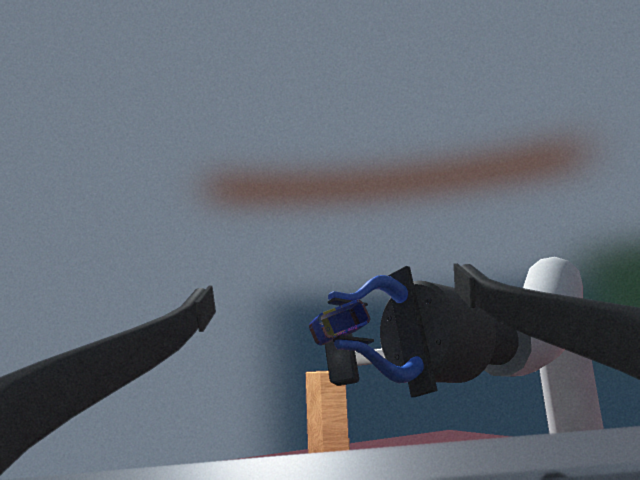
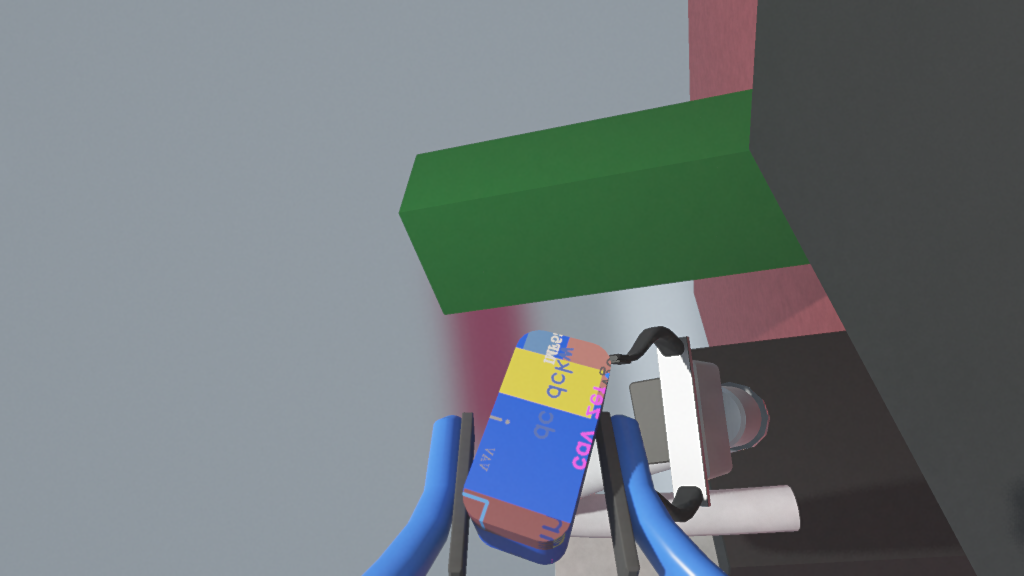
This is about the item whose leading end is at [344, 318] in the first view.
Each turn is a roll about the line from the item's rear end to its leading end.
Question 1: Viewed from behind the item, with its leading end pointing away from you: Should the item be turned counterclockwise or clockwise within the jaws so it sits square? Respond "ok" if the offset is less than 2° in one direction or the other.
counterclockwise
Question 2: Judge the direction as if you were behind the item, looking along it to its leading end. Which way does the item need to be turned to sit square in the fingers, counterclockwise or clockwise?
counterclockwise
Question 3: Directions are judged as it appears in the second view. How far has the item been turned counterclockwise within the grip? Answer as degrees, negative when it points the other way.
-19
